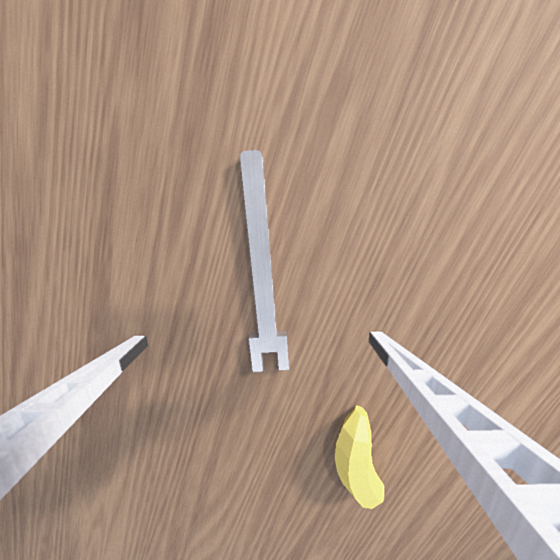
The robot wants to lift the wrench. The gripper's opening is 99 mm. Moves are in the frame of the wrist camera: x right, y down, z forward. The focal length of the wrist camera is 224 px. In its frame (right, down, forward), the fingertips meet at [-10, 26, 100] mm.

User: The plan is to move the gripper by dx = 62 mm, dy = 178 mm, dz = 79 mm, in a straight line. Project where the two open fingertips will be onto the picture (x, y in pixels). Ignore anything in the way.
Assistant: [283, 535] and [406, 533]

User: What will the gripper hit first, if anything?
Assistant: Nothing

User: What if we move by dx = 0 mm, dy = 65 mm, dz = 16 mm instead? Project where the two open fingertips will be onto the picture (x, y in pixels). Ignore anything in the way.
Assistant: [166, 457] and [356, 453]

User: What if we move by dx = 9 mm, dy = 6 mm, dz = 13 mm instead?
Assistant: [181, 344] and [376, 341]

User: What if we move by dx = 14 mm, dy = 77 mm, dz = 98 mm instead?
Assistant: [228, 397] and [340, 395]

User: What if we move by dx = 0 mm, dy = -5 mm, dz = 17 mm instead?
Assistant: [166, 321] and [355, 318]

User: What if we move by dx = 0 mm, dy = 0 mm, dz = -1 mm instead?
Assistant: [145, 341] and [369, 337]

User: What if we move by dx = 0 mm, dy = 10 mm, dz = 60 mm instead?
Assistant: [197, 331] and [335, 328]

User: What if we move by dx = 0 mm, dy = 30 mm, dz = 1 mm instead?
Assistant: [149, 405] and [367, 401]
